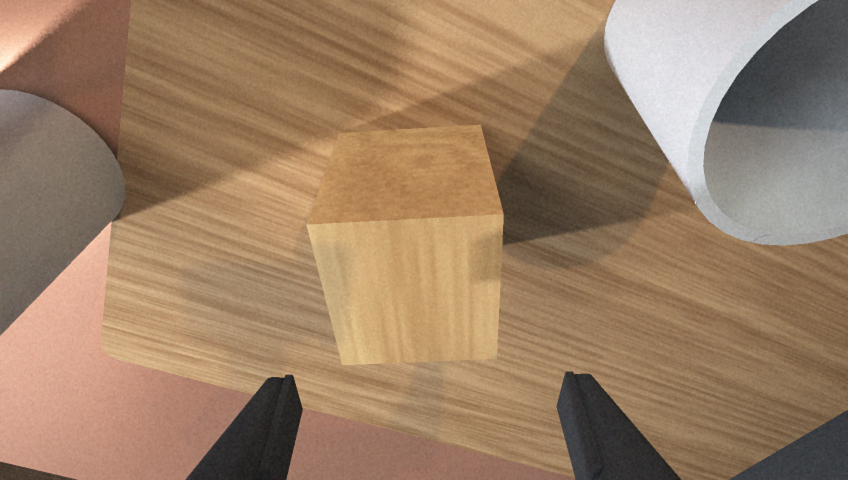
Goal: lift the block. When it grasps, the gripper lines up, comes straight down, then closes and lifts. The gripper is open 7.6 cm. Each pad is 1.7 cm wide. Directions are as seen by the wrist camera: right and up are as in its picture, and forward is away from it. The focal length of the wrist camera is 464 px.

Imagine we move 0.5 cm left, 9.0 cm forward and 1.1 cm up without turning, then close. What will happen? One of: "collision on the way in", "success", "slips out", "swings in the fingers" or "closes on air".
slips out

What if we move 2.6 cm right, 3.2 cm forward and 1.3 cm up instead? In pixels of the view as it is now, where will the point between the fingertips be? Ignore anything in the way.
(500, 324)

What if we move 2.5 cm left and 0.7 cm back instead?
(340, 398)

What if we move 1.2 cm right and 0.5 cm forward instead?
(467, 384)

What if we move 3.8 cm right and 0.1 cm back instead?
(561, 391)
